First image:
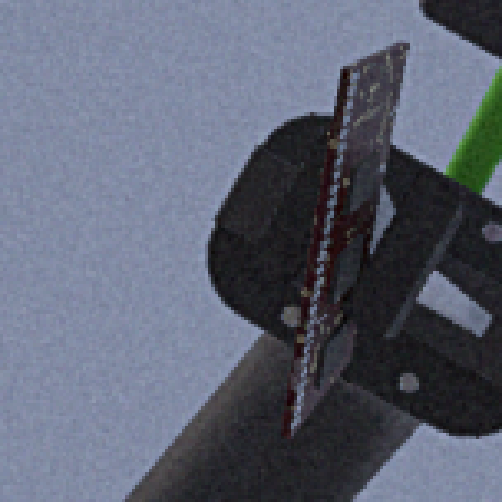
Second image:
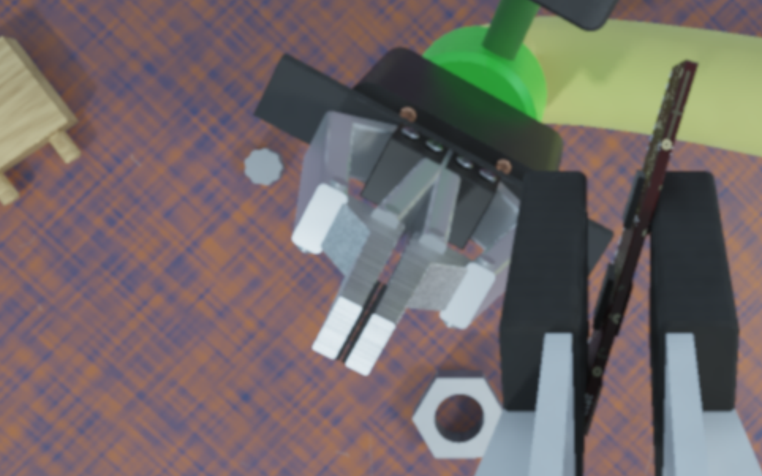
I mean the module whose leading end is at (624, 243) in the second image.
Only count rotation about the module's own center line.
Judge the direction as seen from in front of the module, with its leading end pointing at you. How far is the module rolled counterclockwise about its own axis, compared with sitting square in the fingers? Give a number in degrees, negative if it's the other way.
+17

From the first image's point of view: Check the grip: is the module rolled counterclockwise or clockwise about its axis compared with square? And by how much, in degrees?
counterclockwise, 17°

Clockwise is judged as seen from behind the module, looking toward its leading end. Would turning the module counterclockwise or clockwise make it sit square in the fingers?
counterclockwise

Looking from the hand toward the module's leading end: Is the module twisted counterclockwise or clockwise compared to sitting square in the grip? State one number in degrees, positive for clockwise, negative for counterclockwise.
+17
